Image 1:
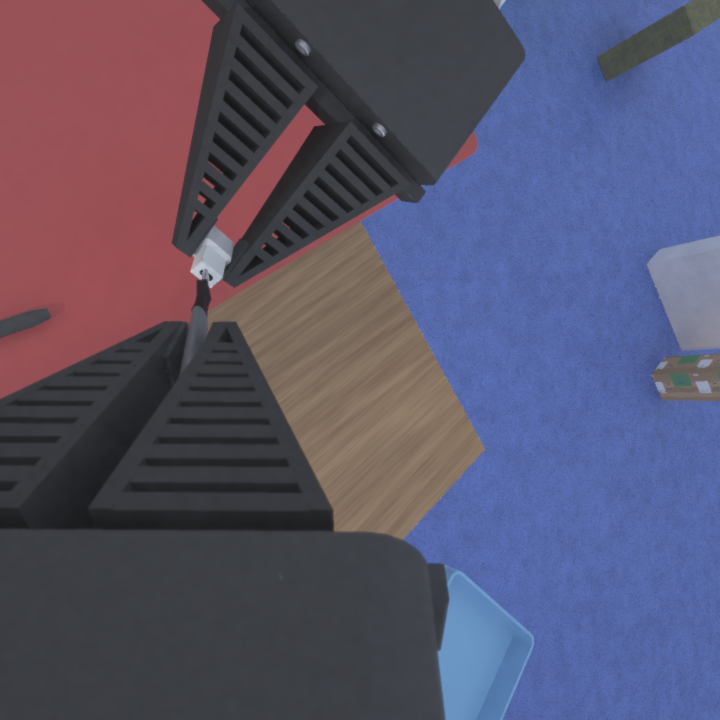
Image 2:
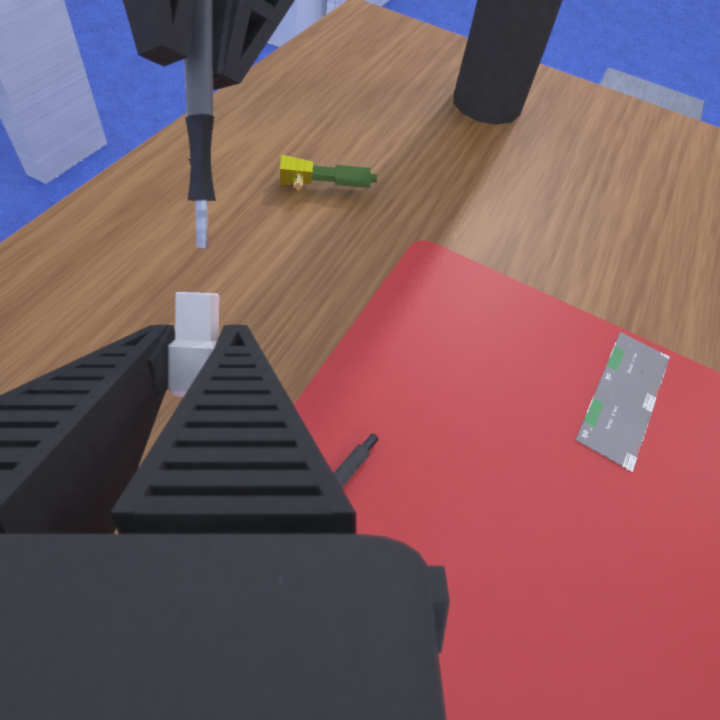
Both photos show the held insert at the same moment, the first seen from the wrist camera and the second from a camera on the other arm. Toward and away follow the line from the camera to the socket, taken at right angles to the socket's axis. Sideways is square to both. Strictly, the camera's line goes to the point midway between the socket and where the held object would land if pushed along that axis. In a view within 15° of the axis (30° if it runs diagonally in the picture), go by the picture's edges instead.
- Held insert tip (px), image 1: [206, 274]
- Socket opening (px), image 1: [206, 275]
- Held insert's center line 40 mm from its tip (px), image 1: [195, 348]
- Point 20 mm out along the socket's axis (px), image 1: [196, 311]
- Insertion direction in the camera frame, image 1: [-0.08, -0.64, 0.77]
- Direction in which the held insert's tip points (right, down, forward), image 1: [-0.17, -0.56, 0.81]
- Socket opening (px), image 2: [197, 292]
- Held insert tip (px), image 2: [202, 247]
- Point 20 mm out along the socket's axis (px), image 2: [198, 204]
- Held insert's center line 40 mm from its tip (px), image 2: [197, 46]
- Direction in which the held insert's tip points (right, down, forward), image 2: [-0.04, 0.97, 0.22]
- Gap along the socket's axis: 9.8 mm
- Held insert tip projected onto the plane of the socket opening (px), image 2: [202, 292]
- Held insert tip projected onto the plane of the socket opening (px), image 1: [210, 258]

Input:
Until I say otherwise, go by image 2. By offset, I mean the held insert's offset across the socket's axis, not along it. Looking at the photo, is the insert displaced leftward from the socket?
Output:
No

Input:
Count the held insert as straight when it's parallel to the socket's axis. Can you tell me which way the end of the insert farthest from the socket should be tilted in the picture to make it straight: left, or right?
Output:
Right

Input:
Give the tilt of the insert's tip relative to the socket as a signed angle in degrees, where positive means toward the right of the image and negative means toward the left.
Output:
+2°

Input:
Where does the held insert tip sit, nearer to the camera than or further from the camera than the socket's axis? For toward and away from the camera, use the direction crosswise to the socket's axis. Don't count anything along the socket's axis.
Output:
Nearer

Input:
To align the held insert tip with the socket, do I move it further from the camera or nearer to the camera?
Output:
Further

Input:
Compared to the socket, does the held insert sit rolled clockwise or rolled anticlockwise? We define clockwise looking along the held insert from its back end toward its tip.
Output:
Clockwise

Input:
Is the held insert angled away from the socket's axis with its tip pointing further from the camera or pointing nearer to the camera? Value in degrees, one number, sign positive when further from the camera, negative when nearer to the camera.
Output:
7

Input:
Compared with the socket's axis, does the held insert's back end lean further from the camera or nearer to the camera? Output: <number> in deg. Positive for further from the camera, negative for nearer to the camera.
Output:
-7

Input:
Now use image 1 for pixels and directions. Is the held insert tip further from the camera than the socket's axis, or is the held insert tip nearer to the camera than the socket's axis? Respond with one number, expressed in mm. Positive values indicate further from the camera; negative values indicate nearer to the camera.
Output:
-6.5

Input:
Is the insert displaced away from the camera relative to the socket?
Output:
No
